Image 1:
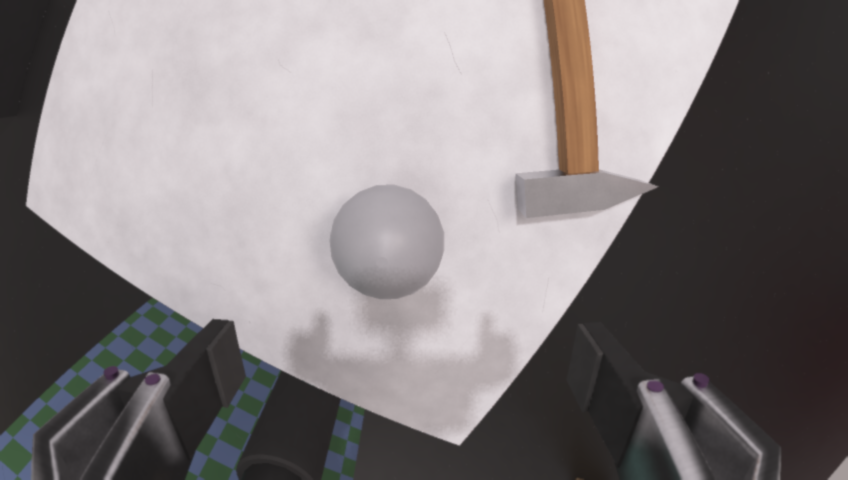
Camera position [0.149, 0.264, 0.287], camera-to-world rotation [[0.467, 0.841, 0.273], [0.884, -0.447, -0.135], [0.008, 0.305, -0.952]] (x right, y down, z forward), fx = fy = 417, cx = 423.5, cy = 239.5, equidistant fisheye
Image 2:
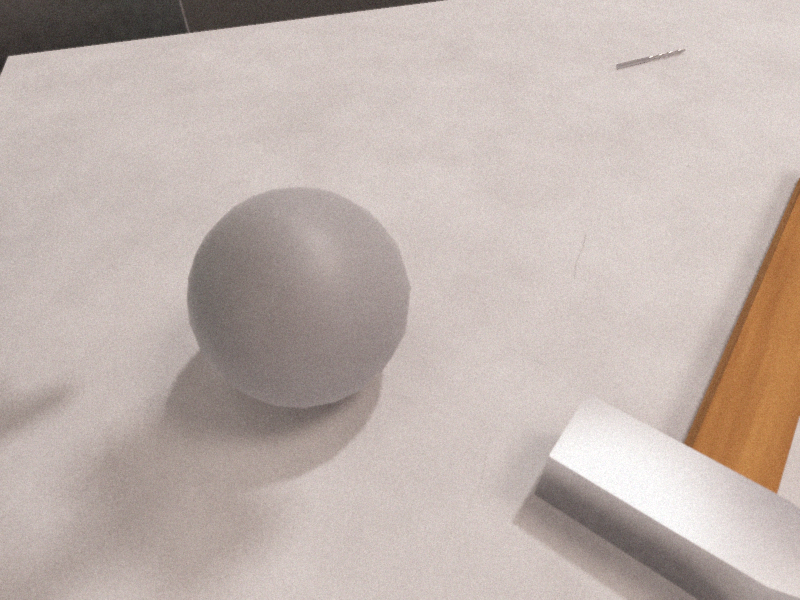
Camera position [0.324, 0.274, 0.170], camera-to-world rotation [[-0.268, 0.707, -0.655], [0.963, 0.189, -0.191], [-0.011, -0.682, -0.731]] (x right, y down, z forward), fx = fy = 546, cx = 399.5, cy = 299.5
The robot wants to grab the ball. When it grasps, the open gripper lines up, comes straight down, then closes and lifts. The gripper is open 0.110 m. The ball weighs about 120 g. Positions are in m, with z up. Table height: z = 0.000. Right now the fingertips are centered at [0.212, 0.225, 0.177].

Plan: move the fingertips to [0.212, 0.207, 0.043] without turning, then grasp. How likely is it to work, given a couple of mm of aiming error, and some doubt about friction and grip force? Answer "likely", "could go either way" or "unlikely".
likely

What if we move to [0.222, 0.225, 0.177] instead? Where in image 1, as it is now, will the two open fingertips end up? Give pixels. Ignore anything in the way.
[258, 372] and [580, 374]

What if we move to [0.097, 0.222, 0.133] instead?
[144, 68] and [402, 42]
